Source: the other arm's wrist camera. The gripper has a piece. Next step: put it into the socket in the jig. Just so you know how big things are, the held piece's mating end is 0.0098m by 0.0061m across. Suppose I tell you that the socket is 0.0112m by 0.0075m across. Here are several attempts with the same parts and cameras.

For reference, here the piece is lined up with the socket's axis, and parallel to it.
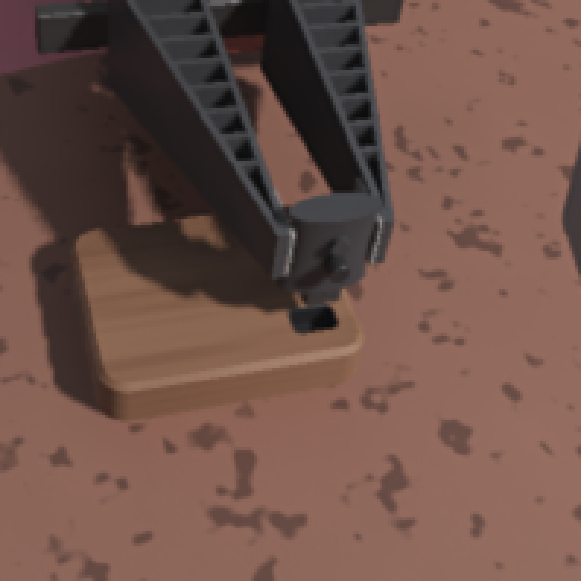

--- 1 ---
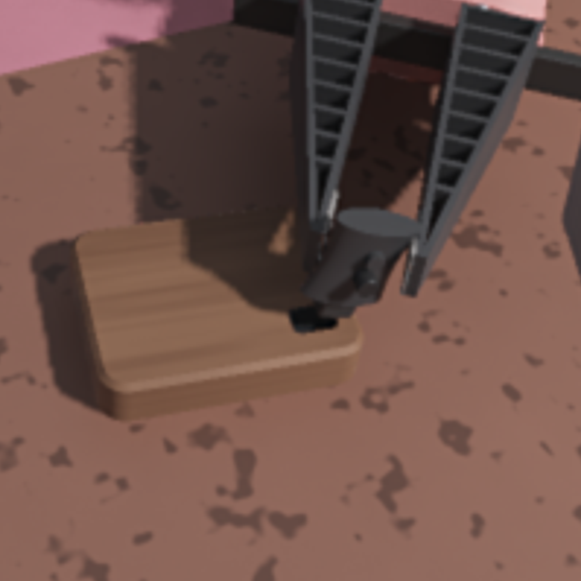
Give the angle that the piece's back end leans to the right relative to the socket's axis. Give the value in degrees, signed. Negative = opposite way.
12.6
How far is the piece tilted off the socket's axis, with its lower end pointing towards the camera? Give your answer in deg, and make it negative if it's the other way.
6.8
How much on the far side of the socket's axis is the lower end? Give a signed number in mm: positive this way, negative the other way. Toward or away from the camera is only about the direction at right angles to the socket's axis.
1.0
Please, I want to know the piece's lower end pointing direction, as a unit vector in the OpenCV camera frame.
[-0.34, 0.75, 0.57]
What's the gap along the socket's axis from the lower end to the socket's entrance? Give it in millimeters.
4.0 mm

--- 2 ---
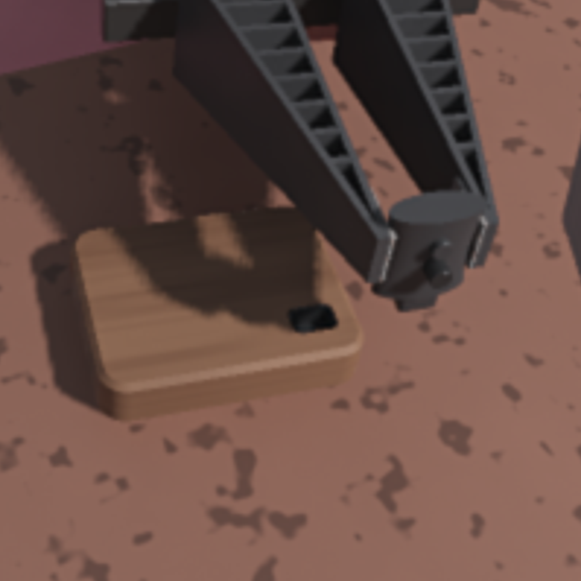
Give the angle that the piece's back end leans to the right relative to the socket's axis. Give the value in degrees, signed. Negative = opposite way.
-0.7
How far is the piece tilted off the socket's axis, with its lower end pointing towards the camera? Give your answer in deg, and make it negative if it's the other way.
0.0
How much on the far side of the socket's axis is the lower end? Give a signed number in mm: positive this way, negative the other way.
-7.1
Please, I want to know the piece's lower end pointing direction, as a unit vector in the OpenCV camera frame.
[-0.09, 0.75, 0.65]
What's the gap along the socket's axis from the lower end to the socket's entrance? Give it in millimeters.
23.1 mm

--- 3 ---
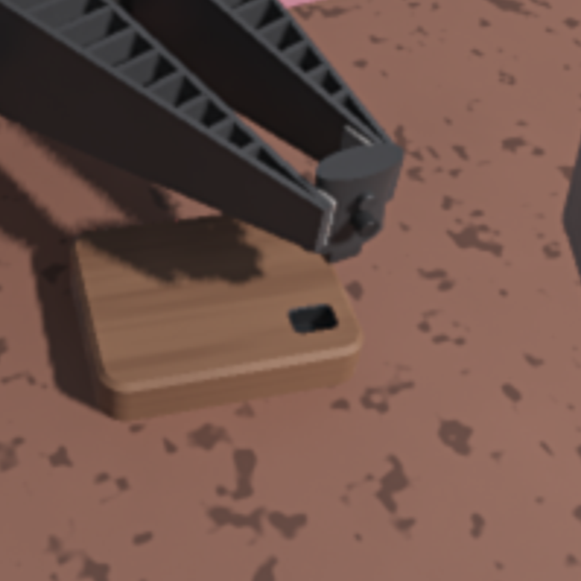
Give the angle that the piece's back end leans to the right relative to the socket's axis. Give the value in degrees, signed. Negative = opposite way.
0.8
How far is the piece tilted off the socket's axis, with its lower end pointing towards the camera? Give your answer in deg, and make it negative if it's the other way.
-1.4
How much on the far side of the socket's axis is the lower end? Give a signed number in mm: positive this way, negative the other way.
3.4
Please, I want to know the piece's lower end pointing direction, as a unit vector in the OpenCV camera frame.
[-0.11, 0.73, 0.67]
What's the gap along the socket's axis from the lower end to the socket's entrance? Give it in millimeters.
21.6 mm

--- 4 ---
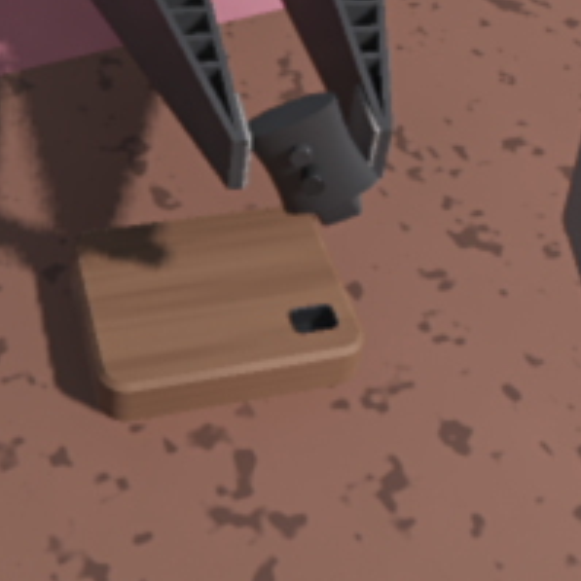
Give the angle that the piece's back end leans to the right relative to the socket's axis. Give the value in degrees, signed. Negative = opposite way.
-32.0
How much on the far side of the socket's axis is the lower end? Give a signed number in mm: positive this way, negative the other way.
-3.6
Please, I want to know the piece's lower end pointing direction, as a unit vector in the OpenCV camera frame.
[0.44, 0.72, 0.54]
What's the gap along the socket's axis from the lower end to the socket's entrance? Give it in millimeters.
41.0 mm

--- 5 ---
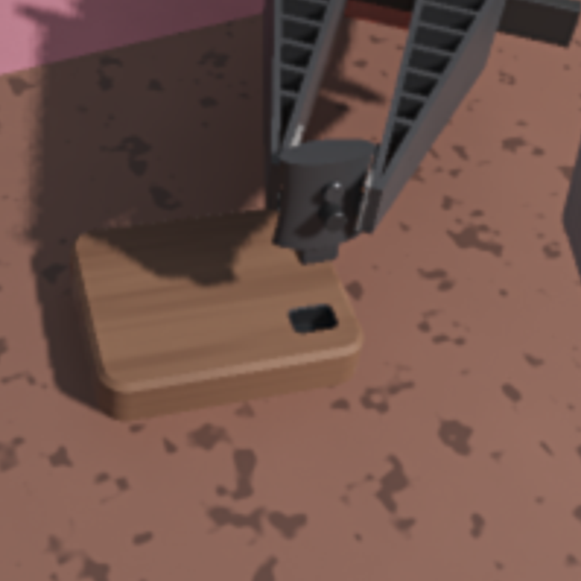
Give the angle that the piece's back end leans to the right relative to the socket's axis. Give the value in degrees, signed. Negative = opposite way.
-3.7
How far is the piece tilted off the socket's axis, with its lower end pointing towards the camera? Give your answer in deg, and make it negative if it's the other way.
5.9
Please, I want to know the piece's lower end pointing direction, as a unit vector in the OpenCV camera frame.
[-0.06, 0.82, 0.57]
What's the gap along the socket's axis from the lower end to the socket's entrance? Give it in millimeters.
22.8 mm

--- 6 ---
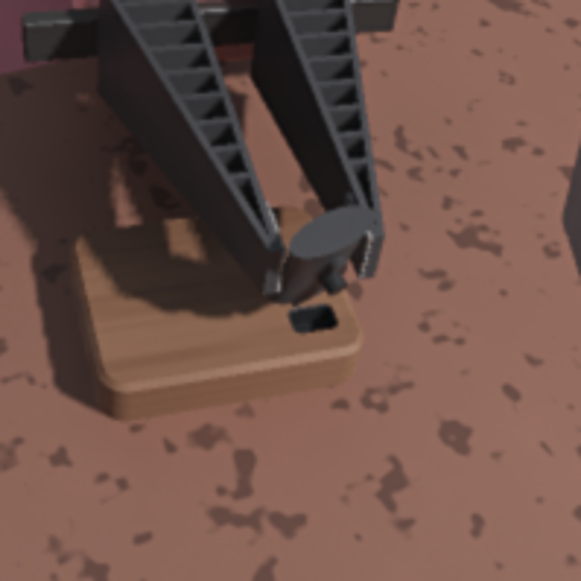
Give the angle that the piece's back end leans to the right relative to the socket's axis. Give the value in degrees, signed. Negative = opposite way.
7.7
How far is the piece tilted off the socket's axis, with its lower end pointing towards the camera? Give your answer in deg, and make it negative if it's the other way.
-14.4
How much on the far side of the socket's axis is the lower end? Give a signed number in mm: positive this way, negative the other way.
-2.3
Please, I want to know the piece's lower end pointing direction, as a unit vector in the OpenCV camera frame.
[-0.19, 0.54, 0.82]
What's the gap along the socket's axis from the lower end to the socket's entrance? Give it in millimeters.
11.8 mm

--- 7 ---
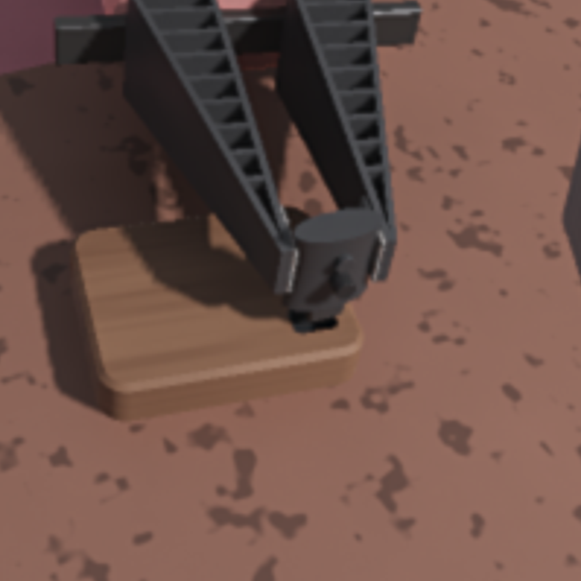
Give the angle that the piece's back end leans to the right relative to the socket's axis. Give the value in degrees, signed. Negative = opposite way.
-0.1
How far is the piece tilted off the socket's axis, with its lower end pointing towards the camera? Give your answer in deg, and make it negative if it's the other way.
-0.6
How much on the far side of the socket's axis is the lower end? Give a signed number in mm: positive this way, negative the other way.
-0.1
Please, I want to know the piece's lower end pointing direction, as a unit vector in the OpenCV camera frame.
[-0.10, 0.74, 0.66]
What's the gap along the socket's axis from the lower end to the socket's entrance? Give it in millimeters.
4.0 mm
